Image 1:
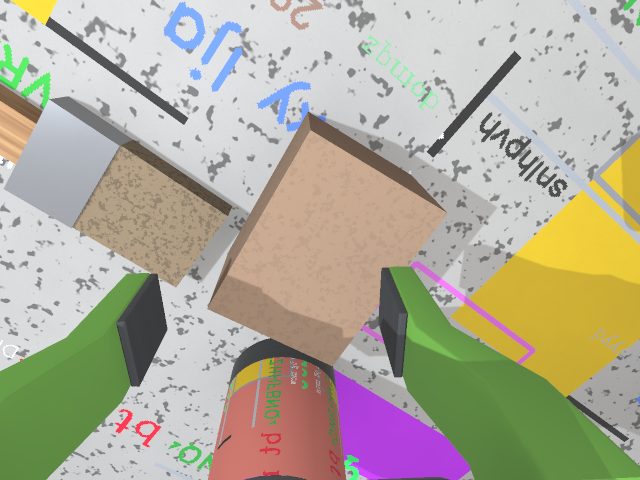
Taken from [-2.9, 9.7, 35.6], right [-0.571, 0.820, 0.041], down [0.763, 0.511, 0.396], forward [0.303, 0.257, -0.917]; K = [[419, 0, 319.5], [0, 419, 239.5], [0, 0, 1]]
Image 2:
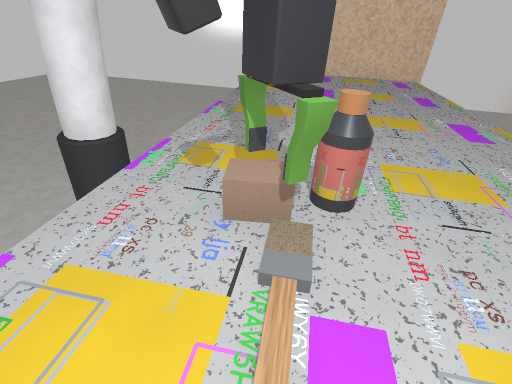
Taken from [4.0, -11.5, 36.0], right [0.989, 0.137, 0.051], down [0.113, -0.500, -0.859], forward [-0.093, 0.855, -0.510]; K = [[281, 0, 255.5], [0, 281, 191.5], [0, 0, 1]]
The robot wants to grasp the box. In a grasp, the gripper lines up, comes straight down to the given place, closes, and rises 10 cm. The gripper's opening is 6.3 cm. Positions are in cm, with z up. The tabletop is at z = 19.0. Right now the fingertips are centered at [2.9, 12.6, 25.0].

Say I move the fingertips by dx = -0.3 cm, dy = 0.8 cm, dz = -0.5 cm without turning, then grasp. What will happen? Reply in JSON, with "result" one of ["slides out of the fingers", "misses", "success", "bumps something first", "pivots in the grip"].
{"result": "misses"}

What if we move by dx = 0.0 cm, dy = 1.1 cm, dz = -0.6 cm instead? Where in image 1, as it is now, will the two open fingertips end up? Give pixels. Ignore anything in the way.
[201, 307] and [402, 301]

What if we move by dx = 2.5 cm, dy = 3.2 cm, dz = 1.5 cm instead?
[209, 441] and [421, 432]

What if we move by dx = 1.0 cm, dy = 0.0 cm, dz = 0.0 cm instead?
[147, 326] and [358, 320]

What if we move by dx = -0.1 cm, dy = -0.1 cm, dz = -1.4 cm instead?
[174, 273] and [371, 268]
